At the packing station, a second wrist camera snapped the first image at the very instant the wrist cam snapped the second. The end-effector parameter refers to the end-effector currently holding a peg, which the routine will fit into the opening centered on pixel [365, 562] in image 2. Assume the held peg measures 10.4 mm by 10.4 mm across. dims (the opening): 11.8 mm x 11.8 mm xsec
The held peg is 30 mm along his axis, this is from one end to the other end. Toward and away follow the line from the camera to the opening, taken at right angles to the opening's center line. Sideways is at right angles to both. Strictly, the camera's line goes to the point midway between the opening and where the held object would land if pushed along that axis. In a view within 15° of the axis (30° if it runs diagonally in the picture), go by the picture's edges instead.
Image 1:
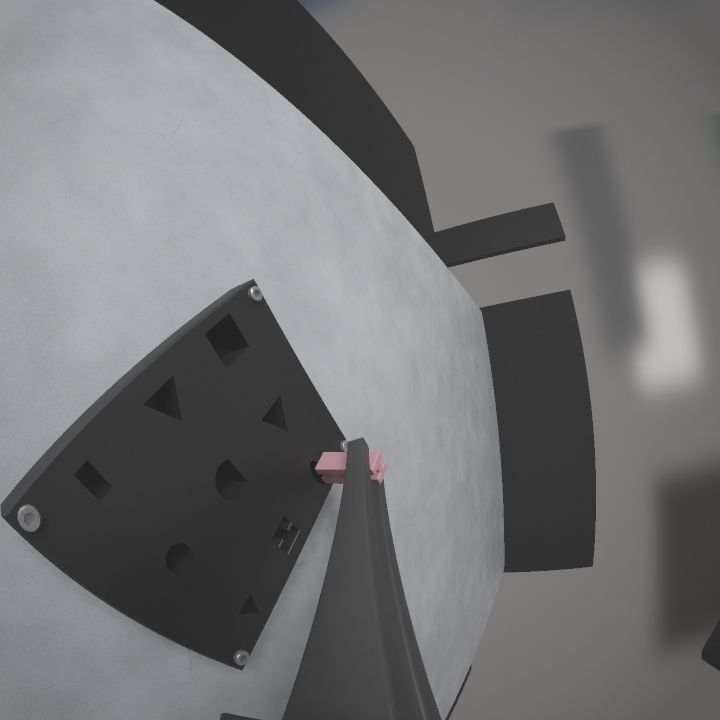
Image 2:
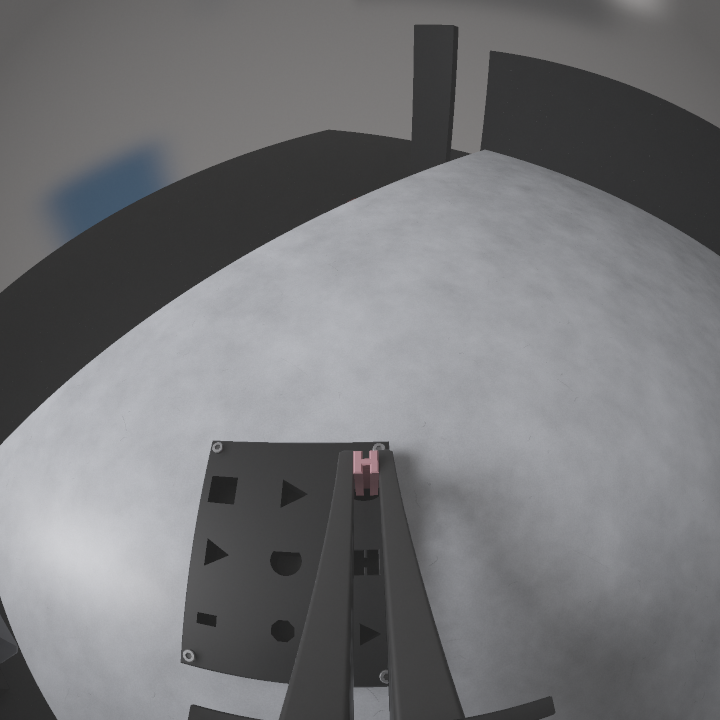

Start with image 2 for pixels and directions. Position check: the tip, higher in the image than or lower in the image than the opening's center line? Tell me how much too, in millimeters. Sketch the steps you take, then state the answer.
Tip at (366, 485), opening at (365, 562)
Gap along the axis ≈ 0.2 mm
Pushed straight in, it lands at (366, 486)
Its miss has a component of 76.6 px toward the top of the picture
Scale that way ≈ 2.01 px/mm
Offset = 76.6 / 2.01 = 38.1 mm
Answer: 38.1 mm higher
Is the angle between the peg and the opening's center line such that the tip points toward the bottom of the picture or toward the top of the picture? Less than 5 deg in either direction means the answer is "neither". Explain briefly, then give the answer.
Tip at (366, 485)
20 mm back along its center line: (366, 470)
If it were straight, that would be at (366, 470)
The difference has a component of 0.0 px toward the bottom of the picture
At about 2.08 px/mm, that's 0.0 / 2.08 = 0.0 mm
Its tail end leans asin(0.0 / 20) = 0° that way
Answer: neither
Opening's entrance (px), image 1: (286, 535)
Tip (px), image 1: (323, 467)
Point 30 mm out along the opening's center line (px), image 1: (349, 545)
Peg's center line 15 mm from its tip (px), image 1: (350, 467)
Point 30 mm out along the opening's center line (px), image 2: (364, 552)
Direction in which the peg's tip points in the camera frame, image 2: [0.03, 0.66, 0.75]
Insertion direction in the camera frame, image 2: [0.03, 0.66, 0.75]
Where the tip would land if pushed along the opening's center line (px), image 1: (322, 467)
